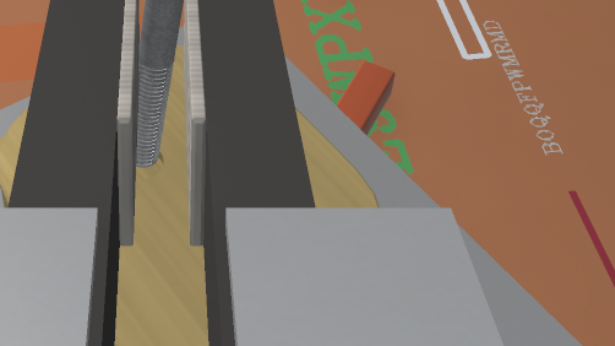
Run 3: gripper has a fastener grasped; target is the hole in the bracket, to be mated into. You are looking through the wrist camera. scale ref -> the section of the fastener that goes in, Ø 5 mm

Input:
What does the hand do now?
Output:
Tilt the fastener's rear end 7° to the left and 3° nearer to the camera, pivoting on its lower end. Move the fastener 0.7 mm nearer to the camera. Then slide it straight in.

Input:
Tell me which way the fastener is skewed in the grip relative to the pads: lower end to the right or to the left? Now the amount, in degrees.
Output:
left, 6°

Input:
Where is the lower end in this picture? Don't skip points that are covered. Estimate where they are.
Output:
(141, 155)

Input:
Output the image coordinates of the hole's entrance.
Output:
(141, 161)

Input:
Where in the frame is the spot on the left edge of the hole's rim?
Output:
(119, 162)

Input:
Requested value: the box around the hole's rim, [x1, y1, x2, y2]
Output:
[119, 144, 163, 179]

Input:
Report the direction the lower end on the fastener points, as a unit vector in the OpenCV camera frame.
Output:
[-0.11, 0.75, 0.65]

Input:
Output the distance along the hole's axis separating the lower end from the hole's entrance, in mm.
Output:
0.4 mm

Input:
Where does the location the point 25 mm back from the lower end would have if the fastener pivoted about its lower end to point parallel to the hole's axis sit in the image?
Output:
(138, 30)

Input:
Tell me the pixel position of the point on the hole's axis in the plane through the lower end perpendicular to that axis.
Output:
(141, 159)

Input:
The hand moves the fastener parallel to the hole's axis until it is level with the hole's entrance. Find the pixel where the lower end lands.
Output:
(141, 157)
